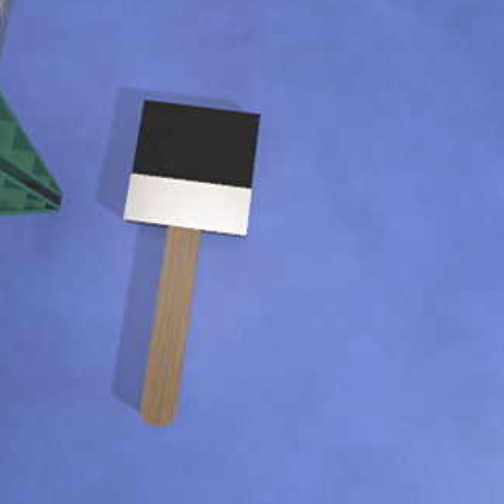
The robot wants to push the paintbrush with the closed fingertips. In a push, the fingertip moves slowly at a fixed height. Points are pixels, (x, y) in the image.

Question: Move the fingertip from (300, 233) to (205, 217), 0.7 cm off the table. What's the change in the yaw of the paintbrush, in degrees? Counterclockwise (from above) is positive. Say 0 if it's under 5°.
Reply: 0
